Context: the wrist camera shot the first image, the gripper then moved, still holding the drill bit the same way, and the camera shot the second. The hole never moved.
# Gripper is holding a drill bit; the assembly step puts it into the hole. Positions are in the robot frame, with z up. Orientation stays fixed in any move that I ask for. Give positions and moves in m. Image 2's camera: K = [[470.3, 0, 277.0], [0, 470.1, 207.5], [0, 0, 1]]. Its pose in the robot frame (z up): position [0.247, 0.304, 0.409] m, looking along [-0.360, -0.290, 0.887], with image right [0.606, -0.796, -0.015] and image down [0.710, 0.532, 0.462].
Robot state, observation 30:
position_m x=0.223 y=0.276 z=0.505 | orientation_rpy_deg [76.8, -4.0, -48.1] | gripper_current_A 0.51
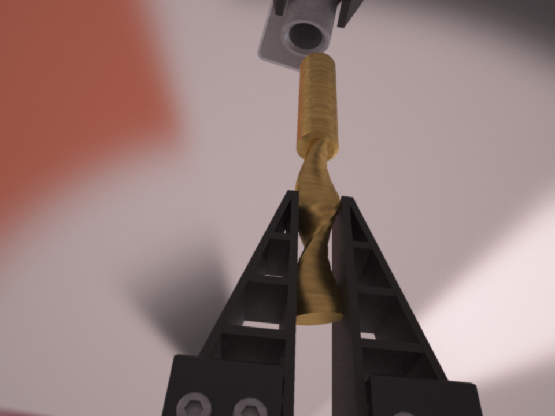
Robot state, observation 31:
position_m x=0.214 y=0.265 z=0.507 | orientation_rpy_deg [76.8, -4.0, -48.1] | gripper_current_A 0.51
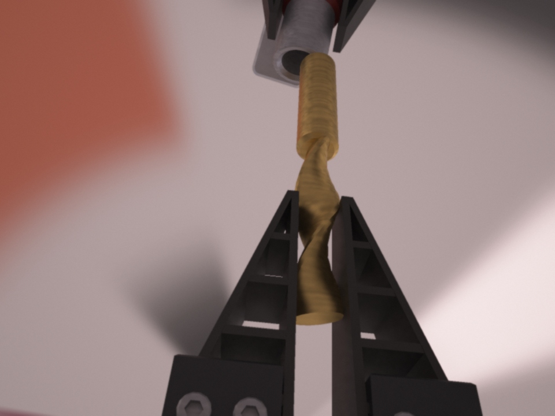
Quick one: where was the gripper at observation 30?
x=0.223 y=0.276 z=0.505

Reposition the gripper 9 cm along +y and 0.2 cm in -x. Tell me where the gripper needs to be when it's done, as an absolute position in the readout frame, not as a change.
x=0.212 y=0.355 z=0.507
